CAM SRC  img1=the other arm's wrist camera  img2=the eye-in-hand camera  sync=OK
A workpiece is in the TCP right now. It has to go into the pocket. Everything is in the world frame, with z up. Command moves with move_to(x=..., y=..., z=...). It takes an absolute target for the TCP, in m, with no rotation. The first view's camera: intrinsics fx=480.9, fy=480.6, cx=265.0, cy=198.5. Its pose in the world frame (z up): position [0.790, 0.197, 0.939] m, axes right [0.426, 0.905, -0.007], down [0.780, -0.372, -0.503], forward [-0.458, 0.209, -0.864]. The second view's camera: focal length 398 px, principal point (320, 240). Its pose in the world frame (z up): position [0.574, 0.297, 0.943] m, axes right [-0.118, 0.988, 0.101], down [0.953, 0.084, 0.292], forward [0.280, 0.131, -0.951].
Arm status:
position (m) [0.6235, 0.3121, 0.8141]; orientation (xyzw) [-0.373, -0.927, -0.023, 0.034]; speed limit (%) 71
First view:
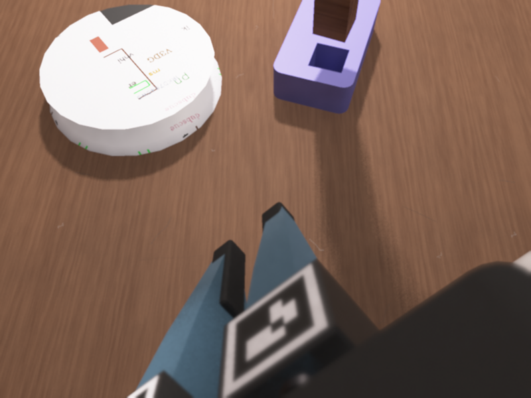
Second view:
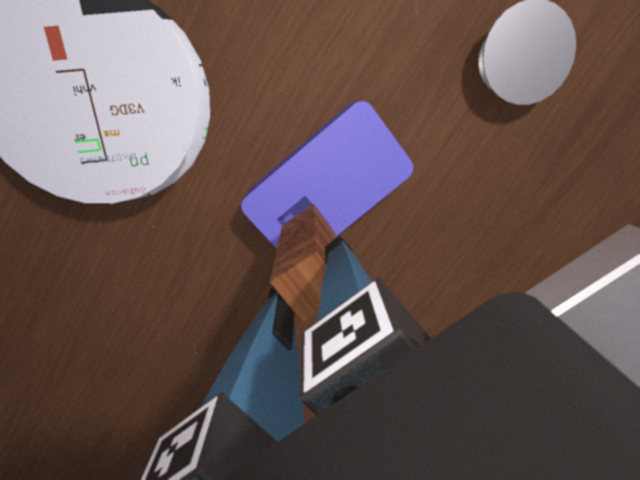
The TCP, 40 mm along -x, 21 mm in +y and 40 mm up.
move_to(x=0.5835, y=0.3331, z=0.8541)

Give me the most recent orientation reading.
[-0.373, -0.927, -0.023, 0.034]
